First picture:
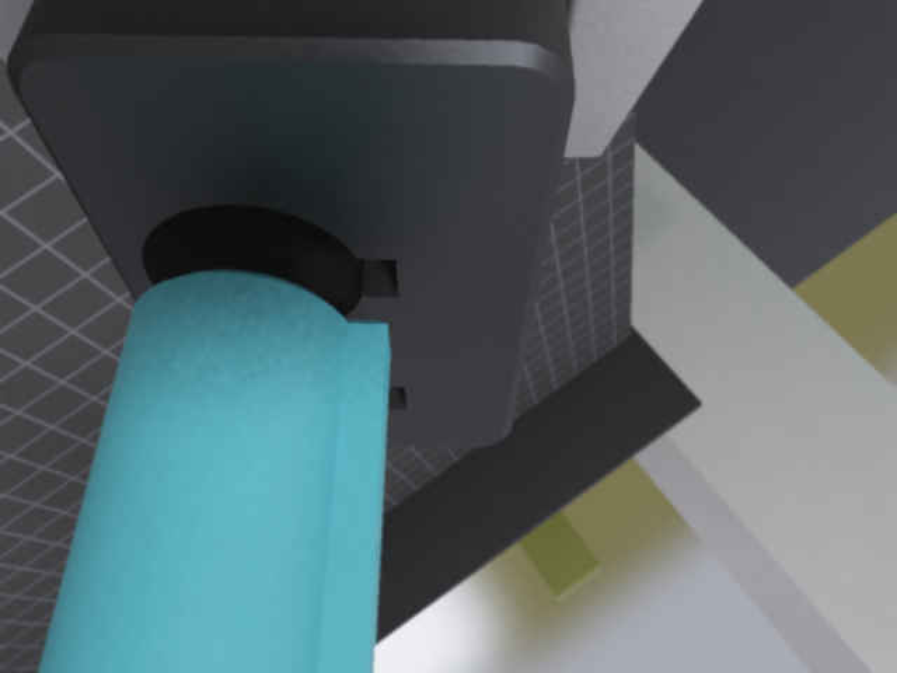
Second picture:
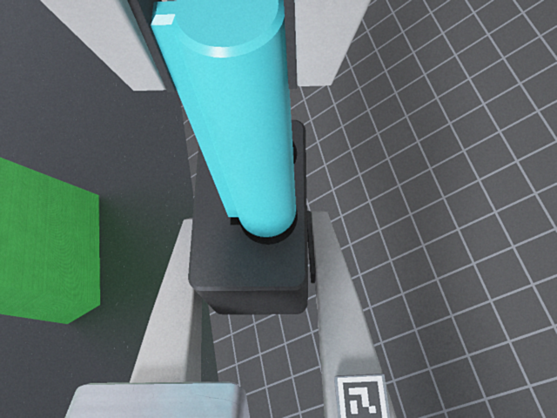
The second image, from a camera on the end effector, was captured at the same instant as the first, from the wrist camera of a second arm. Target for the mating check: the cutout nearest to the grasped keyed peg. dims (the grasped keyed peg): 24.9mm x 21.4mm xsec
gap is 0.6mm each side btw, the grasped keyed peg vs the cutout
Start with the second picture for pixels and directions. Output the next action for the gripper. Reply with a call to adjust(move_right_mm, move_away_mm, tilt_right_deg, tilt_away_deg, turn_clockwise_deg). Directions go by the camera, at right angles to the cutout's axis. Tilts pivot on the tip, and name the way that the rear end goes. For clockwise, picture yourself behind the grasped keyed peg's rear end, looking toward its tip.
adjust(0.0, 0.0, 0, 0, 0)
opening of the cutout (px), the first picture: (255, 277)
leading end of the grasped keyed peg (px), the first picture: (247, 327)
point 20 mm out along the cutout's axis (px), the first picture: (226, 456)
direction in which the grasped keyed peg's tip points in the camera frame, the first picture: [0.01, -0.85, 0.53]
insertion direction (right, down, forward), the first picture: [0.01, -0.85, 0.53]
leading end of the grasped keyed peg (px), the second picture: (267, 210)
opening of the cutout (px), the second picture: (268, 216)
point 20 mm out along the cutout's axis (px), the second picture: (264, 195)
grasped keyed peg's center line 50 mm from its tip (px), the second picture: (253, 142)
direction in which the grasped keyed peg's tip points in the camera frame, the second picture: [0.05, 0.38, 0.92]
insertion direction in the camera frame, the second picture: [0.05, 0.38, 0.92]
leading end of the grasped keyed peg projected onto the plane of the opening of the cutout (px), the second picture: (268, 216)
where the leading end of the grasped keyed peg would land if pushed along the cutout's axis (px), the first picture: (255, 277)
